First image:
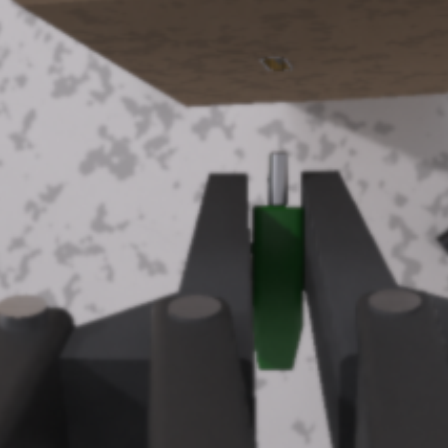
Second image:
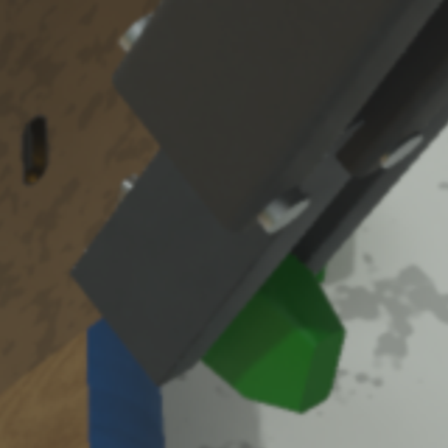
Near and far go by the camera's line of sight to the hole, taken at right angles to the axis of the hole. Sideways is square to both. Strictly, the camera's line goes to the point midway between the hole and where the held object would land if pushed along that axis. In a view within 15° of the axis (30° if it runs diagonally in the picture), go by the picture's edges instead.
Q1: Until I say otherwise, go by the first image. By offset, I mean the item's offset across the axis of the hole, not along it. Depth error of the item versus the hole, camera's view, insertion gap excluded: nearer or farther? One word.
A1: nearer

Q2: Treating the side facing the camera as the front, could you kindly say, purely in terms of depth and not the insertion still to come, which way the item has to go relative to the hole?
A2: Toward the back

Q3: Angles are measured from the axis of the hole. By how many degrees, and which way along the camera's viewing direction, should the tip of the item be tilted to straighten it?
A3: 2° away from the camera

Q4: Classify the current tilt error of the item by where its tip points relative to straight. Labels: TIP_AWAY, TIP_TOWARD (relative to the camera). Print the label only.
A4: TIP_TOWARD

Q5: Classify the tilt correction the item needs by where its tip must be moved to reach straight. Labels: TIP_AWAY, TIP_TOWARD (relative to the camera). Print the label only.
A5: TIP_AWAY

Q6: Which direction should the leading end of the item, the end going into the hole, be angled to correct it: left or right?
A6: left

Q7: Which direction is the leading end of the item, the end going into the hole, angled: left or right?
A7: right
